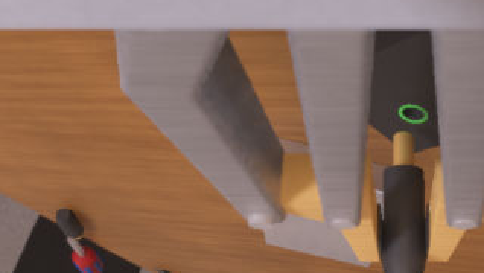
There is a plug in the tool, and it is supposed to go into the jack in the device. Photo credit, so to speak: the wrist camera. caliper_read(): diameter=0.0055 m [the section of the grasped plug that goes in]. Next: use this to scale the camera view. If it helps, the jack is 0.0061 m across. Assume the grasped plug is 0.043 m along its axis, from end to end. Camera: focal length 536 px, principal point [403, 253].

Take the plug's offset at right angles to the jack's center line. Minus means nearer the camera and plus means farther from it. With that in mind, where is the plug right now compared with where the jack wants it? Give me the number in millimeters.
+1 mm
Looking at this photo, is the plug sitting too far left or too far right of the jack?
It's sitting too far left.
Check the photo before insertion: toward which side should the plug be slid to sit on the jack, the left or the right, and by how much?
The right, 1 mm
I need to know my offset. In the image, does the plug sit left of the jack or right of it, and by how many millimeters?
Left of it, 1 mm
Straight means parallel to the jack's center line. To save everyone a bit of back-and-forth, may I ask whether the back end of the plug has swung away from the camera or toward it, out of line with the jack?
Away
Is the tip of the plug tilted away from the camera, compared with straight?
No
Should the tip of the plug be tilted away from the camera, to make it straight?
Yes
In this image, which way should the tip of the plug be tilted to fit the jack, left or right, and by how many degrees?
Right, 11 degrees
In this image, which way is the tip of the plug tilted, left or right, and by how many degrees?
Left, 11 degrees
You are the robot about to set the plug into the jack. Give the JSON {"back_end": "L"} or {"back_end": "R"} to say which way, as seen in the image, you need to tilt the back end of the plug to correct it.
{"back_end": "L"}
